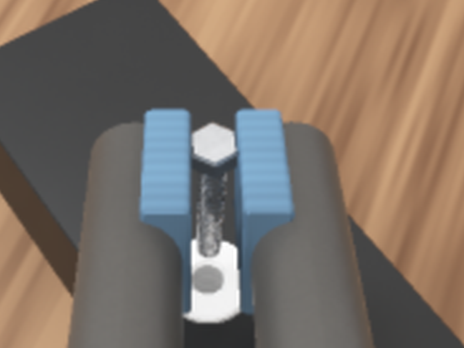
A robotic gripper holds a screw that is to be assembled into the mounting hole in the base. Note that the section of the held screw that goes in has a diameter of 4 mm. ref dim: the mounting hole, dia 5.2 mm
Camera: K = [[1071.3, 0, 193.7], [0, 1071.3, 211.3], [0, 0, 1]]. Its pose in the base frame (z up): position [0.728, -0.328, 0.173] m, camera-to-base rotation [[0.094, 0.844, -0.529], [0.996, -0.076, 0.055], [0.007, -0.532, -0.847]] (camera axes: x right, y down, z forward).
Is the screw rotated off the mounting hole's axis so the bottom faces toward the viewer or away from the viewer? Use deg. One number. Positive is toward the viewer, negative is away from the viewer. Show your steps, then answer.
If it were straight, the screw would be seen about 30° from end-on
It's seen about 30° from end-on
Its upper end leans 30 - 30 = 0°
So: 0
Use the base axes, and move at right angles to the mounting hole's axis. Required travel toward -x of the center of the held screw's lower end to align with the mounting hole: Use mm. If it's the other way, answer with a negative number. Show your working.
Move to the right ≈ 0.1 mm, along [0.13, 0.99, 0.00]
Move away from the viewer ≈ -3.0 mm, along [-0.99, 0.13, 0.00]
x: 0.1 × 0.13 + -3.0 × -0.99 = 3.0 mm
So: -3.0
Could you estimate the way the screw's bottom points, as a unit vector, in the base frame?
[0.00, -0.01, -1.00]
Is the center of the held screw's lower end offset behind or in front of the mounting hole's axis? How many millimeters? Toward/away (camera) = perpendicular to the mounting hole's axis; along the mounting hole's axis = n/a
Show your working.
Bottom at (208, 248), mounting hole at (207, 277)
Gap along the axis ≈ 3.7 mm
Pushed straight in, it lands at (207, 260)
Its miss has a component of 17.0 px away from the viewer
Scale that way ≈ 5.63 px/mm
Offset = 17.0 / 5.63 = 3.0 mm
So: 3.0 mm behind
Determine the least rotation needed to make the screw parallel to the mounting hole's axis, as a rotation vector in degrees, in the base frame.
[0, 0, 0]
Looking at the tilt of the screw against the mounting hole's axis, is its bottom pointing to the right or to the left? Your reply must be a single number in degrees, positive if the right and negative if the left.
0
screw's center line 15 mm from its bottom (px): (211, 195)
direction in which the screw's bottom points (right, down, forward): [-0.01, 0.53, 0.85]
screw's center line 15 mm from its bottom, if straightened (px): (210, 195)
